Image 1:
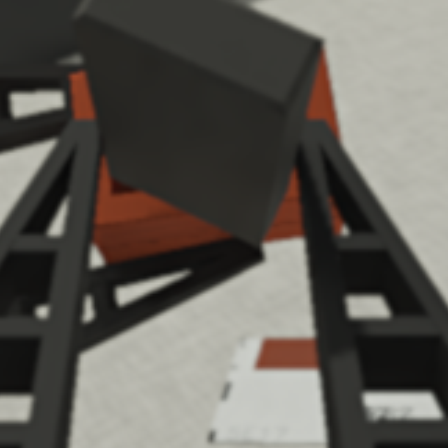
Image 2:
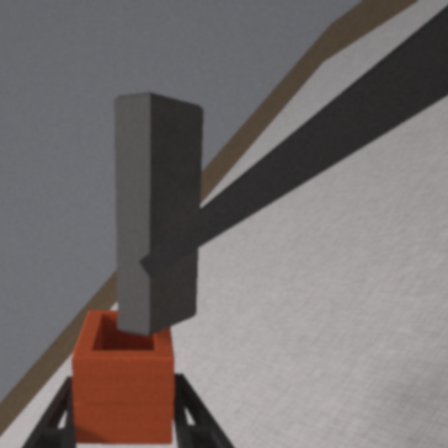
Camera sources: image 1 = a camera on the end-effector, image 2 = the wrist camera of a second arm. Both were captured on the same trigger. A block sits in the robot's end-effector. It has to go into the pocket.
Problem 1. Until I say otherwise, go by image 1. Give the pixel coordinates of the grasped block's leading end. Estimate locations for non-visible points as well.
(198, 185)
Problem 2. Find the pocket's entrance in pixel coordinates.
(207, 131)
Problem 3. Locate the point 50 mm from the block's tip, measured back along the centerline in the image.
(198, 36)
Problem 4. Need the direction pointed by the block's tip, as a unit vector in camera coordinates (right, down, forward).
[-0.02, 0.38, 0.93]
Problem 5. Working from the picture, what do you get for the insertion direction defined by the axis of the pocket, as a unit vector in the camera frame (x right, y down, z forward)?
[0.04, 0.37, 0.93]
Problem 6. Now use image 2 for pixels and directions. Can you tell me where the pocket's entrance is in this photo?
(126, 330)
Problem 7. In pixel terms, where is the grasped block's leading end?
(159, 324)
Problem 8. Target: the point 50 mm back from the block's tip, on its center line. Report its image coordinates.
(161, 113)
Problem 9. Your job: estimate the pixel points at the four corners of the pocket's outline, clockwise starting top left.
(101, 314), (154, 314), (156, 351), (91, 350)
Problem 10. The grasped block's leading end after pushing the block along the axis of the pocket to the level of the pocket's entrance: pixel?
(158, 333)
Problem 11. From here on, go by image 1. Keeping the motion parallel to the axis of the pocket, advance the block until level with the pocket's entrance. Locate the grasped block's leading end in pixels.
(199, 190)
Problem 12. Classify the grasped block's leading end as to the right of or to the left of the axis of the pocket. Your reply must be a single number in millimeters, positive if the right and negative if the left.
-3
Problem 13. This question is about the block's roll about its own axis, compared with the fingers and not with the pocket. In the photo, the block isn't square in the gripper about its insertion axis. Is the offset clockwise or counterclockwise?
Clockwise
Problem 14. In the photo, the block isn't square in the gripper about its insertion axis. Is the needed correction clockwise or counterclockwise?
Counterclockwise
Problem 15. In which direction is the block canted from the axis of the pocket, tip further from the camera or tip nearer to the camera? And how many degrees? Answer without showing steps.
0°
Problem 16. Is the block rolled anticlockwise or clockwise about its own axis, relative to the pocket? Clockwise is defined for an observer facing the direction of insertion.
clockwise
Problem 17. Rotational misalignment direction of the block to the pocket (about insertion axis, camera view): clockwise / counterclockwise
clockwise
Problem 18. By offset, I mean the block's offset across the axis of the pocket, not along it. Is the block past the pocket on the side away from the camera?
No
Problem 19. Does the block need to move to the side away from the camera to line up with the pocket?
Yes
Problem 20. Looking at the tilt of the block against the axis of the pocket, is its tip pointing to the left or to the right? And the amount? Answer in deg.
left, 3°
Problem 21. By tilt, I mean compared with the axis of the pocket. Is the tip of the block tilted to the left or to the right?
The tip is tilted to the left.
